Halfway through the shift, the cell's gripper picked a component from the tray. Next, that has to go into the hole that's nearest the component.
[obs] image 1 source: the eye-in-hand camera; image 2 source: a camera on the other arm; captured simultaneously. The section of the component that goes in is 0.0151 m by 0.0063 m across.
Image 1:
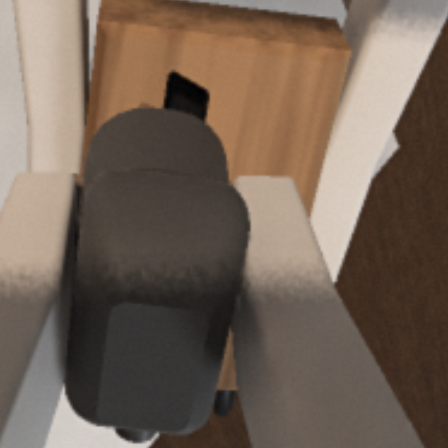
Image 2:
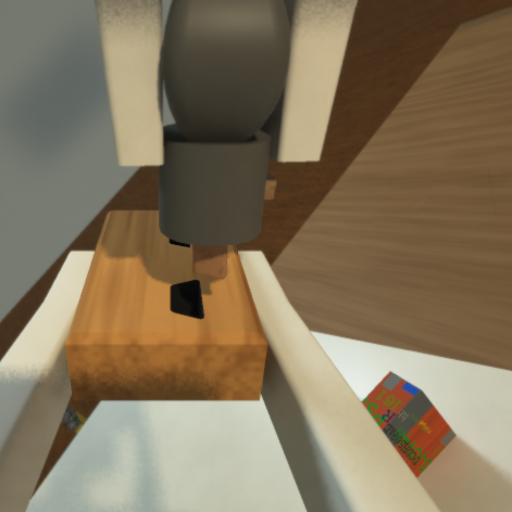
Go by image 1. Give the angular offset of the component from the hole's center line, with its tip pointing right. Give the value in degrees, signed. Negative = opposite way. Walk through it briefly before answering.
Tip at x=154, y=149
30 mm back along its center line: x=152, y=262
If it were straight, that would be at x=153, y=261
The difference has a component of 0.7 px left
At about 8.36 px/mm, that's 0.7 / 8.36 = 0.1 mm
Its rear end leans asin(0.1 / 30) = 0° that way
Final answer: 0

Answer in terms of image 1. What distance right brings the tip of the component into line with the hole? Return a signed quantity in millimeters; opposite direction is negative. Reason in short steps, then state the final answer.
Tip at x=154, y=149, hole at x=183, y=120
Gap along the axis ≈ 7.7 mm
Pushed straight in, it lands at x=155, y=127
Its miss has a component of 28.3 px left
Scale that way ≈ 6.56 px/mm
Offset = 28.3 / 6.56 = 4.3 mm
Final answer: 4.3

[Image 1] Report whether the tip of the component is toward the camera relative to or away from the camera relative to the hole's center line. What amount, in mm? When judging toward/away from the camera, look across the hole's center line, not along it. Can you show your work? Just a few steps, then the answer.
Image 1: tip at x=154, y=149, hole at x=183, y=120
Image 2: tip at x=206, y=262, hole at x=186, y=297
Let g be the gap along the axis, d the offset away from image 1's camera, and s the offset to the right in image 1
s ≈ -4.3 mm
In image 1 it looks 4.0 mm out along the axis: 0.42 g + 0.91 d + 0.03 s = 4.0
In image 2 it looks 7.5 mm out along the axis: 0.84 g + 0.52 d - 0.11 s = 7.5
Solving: g = 7.8 mm, d = 0.9 mm
Final answer: 0.9 mm away
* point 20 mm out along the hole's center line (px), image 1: x=186, y=182
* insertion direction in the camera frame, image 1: [0.04, -0.51, 0.86]
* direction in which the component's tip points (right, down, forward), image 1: [0.04, -0.51, 0.86]
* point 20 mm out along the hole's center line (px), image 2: x=188, y=208
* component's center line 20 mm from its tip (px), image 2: x=211, y=165
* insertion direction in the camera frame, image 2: [0.00, 0.87, 0.49]
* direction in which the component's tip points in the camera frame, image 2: [0.00, 0.88, 0.48]
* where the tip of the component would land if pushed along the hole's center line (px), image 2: x=204, y=293
